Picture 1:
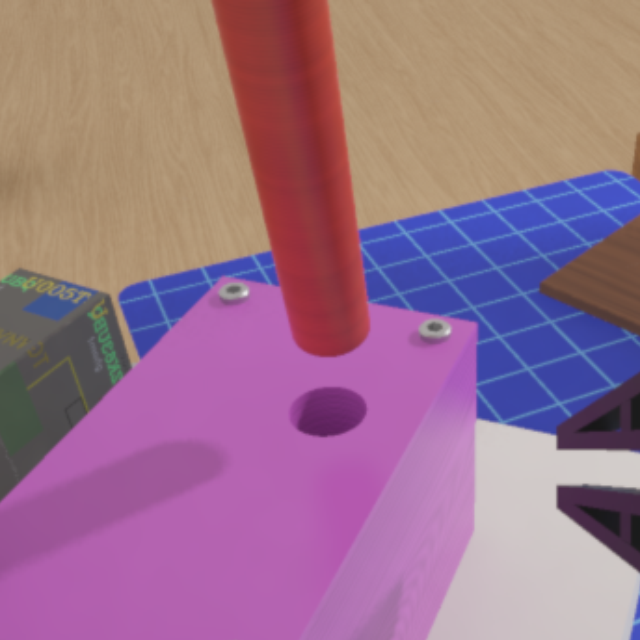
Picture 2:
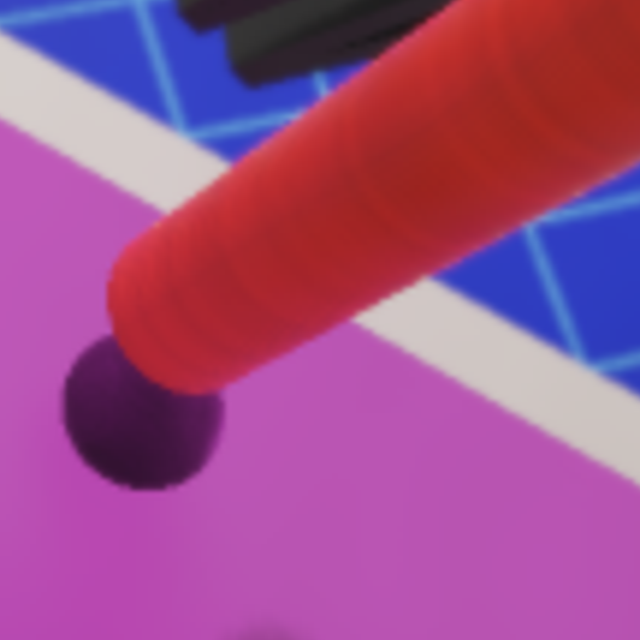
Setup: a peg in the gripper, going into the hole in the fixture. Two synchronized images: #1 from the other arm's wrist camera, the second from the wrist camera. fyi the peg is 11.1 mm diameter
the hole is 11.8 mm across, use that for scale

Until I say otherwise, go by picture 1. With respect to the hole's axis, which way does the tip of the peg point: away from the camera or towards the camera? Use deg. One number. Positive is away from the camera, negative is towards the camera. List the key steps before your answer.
If it were straight, the peg would be seen about 56° from end-on
It's seen about 42° from end-on
Its upper end leans 56 - 42 = 14° towards the camera, so its tip points away from the camera
Final answer: 14

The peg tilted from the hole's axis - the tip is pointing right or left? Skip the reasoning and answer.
Right

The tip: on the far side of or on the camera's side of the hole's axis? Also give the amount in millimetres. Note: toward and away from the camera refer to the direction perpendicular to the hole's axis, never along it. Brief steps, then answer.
Picture 1: tip at x=331, y=331, hole at x=327, y=410
Picture 2: tip at x=178, y=313, hole at x=143, y=408
Let g be the gap along the axis, d the offset away from picture 1's camera, and s the offset to the right in picture 1
s ≈ 1.9 mm
In picture 1 it looks 11.0 mm out along the axis: 0.77 g + 0.63 d - 0.01 s = 11.0
In picture 2 it looks -1.5 mm across the axis (right is positive): -0.84 d - 0.54 s = -1.5
Solving: g = 13.8 mm, d = 0.6 mm
Final answer: 0.6 mm to the far side

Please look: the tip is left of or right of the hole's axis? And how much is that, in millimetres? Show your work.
Tip at x=331, y=331, hole at x=327, y=410
Gap along the axis ≈ 13.8 mm
Pushed straight in, it lands at x=340, y=407
Its miss has a component of 13.1 px right
Scale that way ≈ 6.71 px/mm
Offset = 13.1 / 6.71 = 2.0 mm
Final answer: 2.0 mm right
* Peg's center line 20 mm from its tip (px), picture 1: x=311, y=222
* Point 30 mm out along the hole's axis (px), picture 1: x=304, y=230
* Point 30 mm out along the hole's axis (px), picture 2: x=249, y=246
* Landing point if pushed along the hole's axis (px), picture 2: x=136, y=381
